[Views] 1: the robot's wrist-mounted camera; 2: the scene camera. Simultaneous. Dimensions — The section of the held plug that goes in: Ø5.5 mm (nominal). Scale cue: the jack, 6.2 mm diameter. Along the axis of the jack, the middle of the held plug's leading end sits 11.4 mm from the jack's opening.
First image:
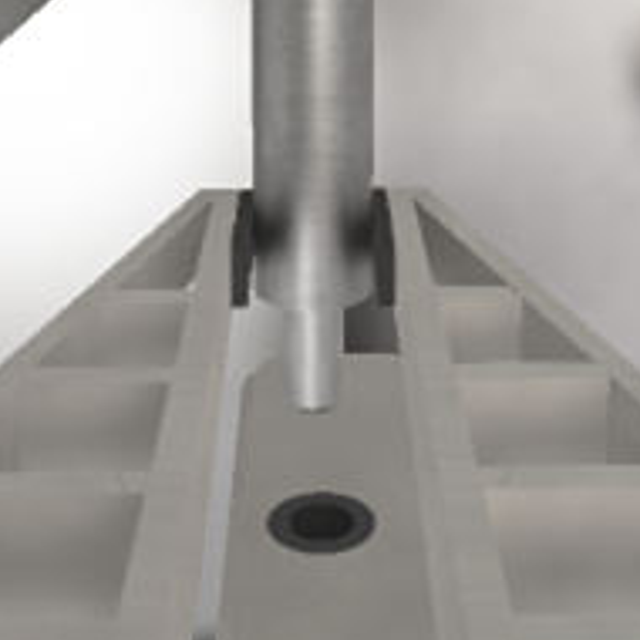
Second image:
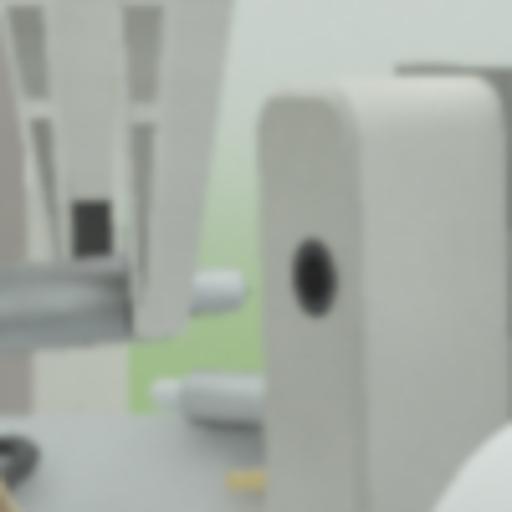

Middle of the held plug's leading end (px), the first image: [313, 402]
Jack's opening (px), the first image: [321, 522]
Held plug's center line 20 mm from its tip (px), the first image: [312, 189]
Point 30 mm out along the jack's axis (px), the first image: [319, 207]
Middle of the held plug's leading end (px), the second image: [238, 289]
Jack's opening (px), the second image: [314, 277]
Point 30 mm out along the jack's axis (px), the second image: [103, 295]
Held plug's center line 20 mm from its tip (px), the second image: [96, 301]
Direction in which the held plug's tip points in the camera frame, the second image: [0.82, -0.07, 0.57]
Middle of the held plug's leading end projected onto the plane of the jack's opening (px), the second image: [317, 283]
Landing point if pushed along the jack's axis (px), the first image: [314, 518]
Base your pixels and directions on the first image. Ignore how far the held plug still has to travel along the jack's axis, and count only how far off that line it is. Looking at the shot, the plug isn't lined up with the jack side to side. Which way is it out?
Left
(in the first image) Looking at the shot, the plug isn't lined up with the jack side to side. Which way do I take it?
Right
